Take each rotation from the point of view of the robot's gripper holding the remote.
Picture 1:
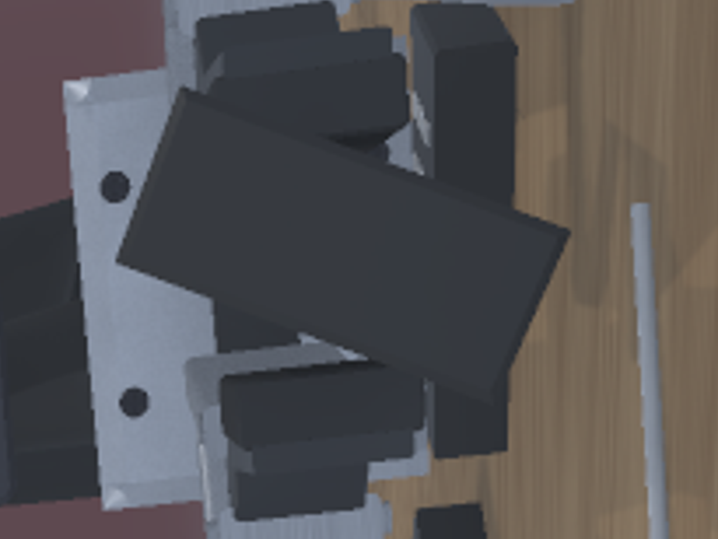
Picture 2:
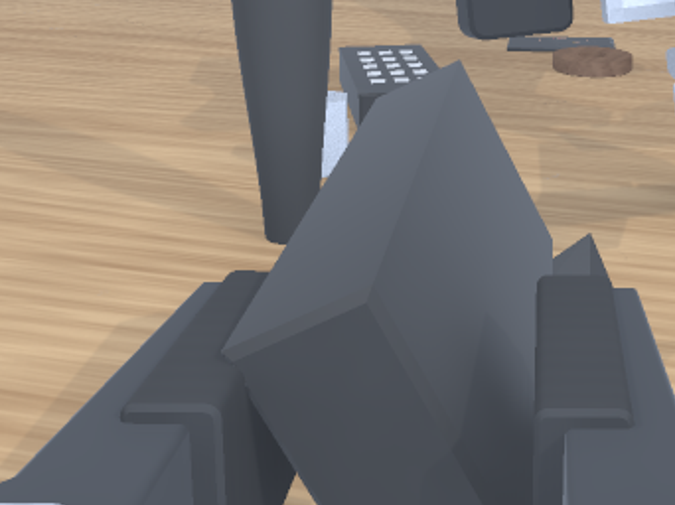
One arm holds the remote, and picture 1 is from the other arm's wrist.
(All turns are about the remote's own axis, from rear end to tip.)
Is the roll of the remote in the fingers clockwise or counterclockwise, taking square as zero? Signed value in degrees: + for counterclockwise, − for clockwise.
+27
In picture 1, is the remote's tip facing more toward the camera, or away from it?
toward
